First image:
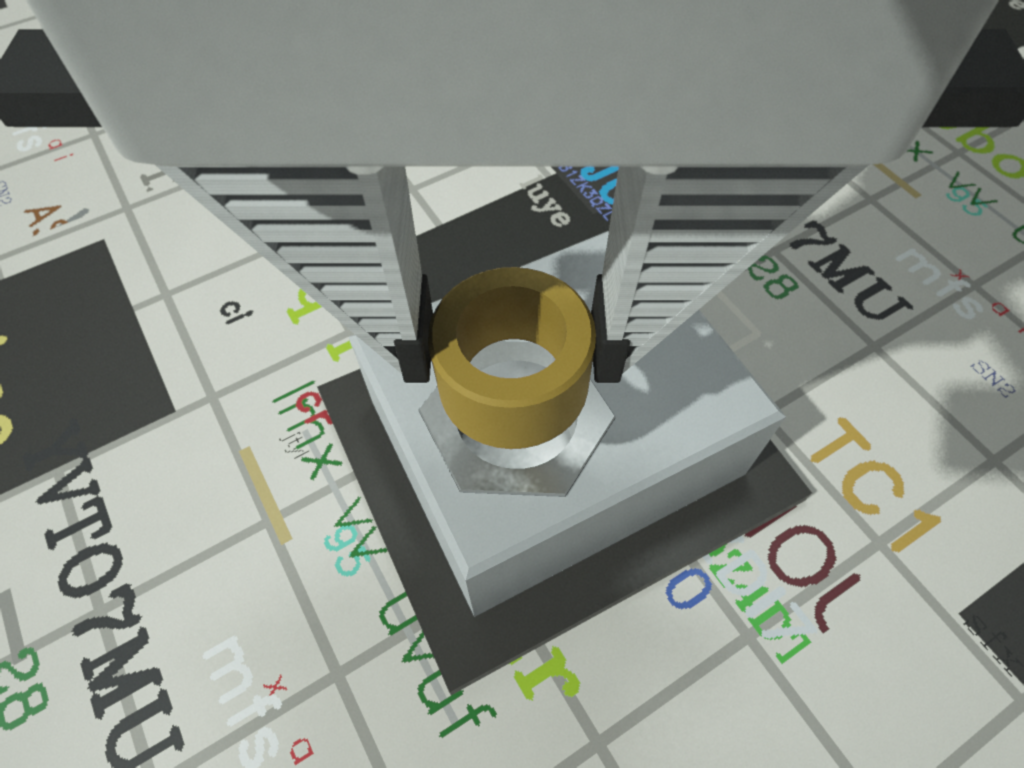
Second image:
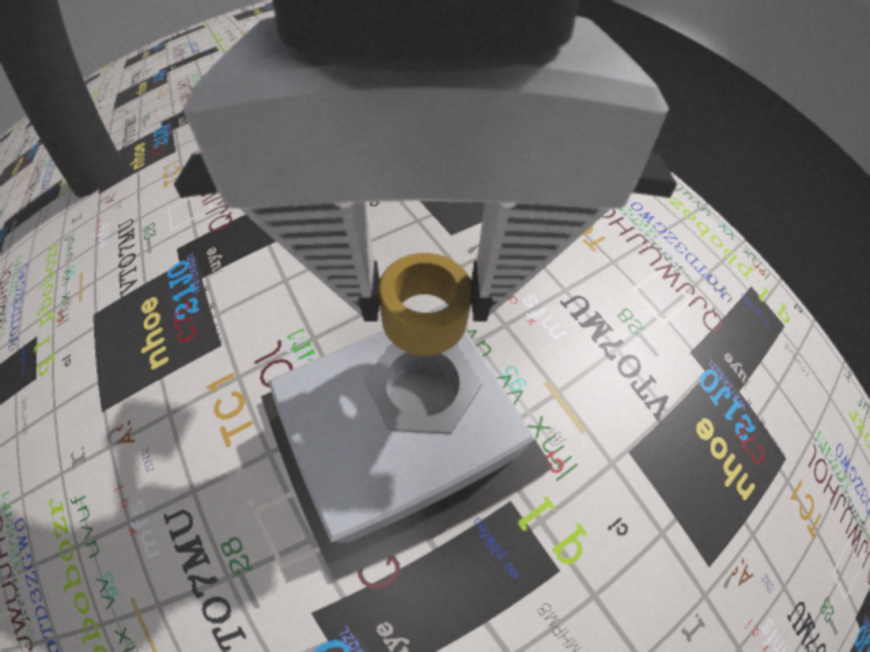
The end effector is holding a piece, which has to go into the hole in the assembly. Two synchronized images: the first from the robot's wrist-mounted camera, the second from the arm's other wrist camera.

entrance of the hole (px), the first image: (516, 412)
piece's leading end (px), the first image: (513, 380)
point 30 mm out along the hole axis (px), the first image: (516, 353)
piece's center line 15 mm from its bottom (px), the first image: (512, 344)
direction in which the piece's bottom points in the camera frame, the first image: [0.02, 0.49, 0.87]
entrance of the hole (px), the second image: (422, 381)
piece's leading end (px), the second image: (424, 317)
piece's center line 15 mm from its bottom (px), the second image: (425, 294)
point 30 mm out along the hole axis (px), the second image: (422, 351)
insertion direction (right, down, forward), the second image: [-0.01, 0.52, 0.85]
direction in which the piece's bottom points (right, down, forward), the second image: [-0.02, 0.53, 0.85]
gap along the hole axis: 37 mm
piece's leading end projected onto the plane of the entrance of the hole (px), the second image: (424, 358)
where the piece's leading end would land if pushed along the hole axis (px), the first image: (514, 450)
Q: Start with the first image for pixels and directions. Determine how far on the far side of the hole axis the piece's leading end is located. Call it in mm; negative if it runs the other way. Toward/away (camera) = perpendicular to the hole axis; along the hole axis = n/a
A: -12
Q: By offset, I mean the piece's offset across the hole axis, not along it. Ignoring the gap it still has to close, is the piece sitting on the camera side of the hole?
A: Yes
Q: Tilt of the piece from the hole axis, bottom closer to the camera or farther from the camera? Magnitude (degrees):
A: 1 degree farther
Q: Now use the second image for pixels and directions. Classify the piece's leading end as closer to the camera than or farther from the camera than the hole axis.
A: farther
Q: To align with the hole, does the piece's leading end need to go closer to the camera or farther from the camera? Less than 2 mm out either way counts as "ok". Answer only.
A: closer
